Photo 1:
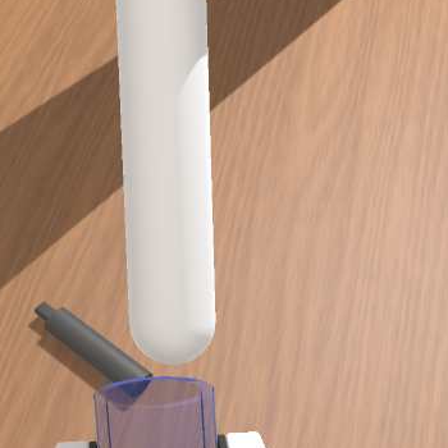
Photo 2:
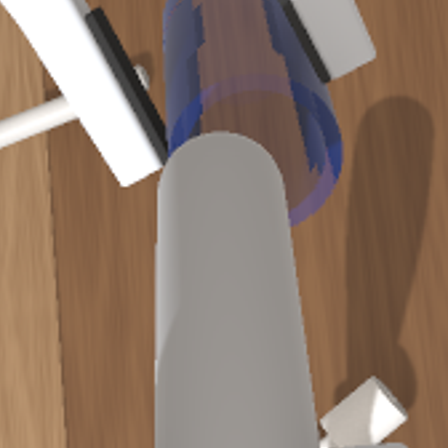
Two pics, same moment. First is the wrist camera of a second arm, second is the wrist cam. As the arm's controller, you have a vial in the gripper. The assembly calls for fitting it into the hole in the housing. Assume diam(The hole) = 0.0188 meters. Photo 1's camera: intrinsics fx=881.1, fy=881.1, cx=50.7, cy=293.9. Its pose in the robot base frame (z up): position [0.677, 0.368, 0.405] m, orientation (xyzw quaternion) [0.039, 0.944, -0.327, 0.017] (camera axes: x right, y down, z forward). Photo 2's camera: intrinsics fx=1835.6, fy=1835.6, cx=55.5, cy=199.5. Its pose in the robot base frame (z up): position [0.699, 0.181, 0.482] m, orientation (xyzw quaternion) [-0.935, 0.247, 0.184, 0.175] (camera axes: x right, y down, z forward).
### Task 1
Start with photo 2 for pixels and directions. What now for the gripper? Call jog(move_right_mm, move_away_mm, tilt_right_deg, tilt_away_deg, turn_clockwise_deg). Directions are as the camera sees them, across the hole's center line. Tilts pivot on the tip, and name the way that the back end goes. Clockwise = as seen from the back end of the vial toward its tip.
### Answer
jog(5.0, 1.3, 1, -2, 0)
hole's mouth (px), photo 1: (153, 391)
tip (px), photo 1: (173, 363)
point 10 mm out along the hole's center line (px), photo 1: (149, 341)
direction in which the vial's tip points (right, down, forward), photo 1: [0.05, 0.99, 0.12]
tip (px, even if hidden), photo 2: (219, 169)
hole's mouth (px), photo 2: (255, 155)
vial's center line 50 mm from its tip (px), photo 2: (231, 361)
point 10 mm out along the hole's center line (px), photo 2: (260, 184)
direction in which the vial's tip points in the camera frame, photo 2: [0.05, -0.42, 0.90]
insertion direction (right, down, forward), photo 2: [0.04, -0.39, 0.92]
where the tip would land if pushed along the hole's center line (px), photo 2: (217, 152)
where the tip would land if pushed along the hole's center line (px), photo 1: (175, 394)
